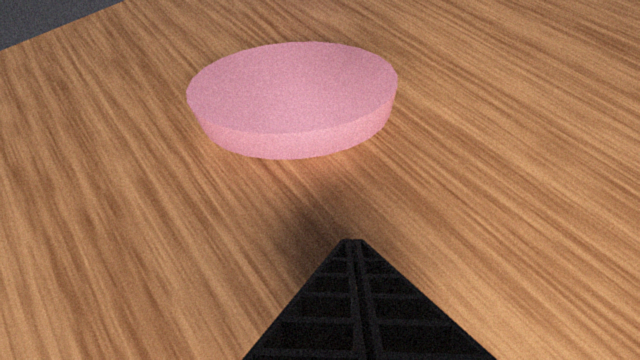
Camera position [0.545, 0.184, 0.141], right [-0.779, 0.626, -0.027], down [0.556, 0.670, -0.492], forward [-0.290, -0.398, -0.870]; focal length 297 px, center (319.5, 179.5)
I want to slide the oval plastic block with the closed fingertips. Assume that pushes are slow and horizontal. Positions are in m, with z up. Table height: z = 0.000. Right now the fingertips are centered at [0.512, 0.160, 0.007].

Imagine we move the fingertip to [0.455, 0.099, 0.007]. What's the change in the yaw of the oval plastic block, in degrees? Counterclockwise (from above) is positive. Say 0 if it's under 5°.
20

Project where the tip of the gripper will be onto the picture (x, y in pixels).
[354, 111]

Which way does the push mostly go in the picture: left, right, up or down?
up

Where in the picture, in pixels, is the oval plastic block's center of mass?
[294, 98]

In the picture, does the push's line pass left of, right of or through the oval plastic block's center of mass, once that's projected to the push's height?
Right of it

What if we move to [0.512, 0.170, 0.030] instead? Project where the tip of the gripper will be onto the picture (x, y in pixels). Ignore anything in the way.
[373, 252]
